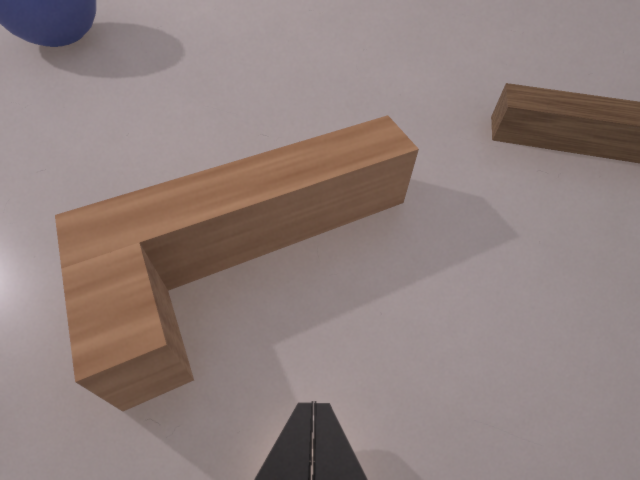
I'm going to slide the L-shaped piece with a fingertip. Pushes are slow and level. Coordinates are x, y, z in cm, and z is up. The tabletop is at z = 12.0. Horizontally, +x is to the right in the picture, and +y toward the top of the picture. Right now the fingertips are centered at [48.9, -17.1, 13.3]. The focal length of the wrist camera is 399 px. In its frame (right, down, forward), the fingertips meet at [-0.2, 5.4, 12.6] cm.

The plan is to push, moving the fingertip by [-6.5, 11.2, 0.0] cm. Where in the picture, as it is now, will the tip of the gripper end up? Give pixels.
[179, 161]

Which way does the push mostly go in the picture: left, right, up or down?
up

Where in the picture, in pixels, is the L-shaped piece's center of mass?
[232, 230]

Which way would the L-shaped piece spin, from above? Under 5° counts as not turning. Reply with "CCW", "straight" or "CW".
CW

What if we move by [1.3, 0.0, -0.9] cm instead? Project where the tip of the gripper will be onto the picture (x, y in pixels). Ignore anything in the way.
[352, 418]

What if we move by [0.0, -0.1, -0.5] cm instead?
[313, 419]
